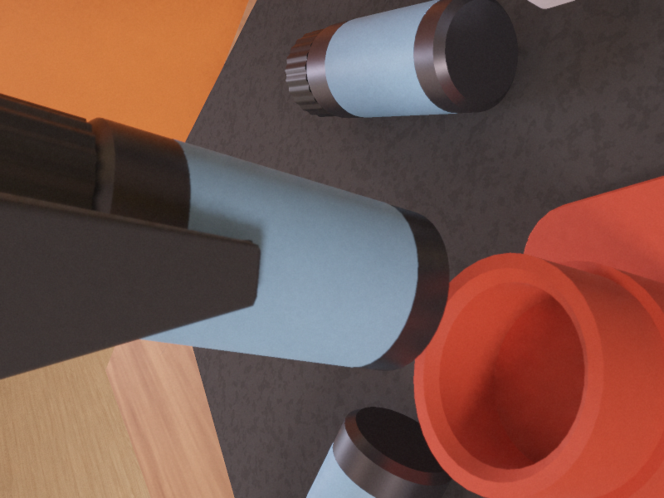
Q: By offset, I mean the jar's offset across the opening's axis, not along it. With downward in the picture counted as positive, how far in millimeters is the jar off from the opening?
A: -11 mm
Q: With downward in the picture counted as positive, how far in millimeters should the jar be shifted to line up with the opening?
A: +11 mm
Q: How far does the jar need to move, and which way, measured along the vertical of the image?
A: 11 mm toward the bottom
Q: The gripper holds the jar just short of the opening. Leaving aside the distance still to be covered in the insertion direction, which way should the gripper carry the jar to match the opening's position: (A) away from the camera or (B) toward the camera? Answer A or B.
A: B
